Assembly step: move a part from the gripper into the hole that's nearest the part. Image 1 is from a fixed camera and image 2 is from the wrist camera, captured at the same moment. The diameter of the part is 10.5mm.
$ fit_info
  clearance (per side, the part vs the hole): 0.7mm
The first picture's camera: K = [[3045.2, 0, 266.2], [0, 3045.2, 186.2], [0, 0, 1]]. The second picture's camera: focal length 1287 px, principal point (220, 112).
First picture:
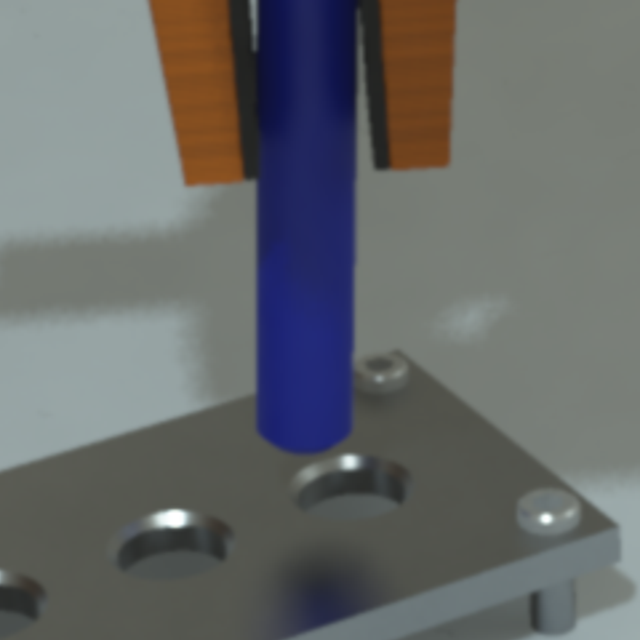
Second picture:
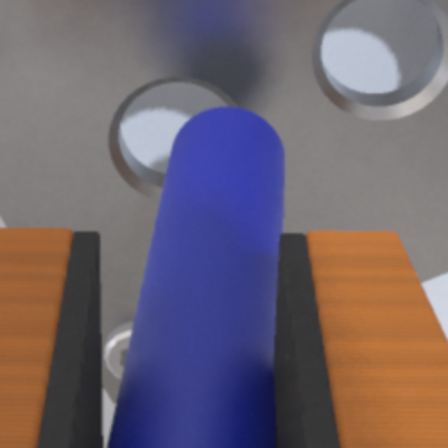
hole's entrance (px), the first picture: (351, 487)
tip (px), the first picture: (303, 437)
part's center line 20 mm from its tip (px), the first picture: (305, 270)
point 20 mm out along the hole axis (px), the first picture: (339, 325)
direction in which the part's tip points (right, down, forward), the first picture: [0.00, 0.91, 0.41]
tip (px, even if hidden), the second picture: (228, 152)
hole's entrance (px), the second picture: (178, 141)
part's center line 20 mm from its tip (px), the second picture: (215, 263)
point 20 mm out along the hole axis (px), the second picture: (176, 243)
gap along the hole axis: 8.3 mm
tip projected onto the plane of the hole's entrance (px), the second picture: (226, 115)
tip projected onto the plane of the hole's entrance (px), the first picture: (309, 503)
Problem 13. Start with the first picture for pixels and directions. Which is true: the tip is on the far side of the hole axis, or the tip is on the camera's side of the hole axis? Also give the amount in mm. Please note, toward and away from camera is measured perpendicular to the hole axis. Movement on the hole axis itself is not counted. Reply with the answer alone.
2.9 mm to the camera's side
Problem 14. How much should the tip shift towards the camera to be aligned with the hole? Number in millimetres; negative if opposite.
-2.9
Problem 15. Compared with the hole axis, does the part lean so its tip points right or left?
left
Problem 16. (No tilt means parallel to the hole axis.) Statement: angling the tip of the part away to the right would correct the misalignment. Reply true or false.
true
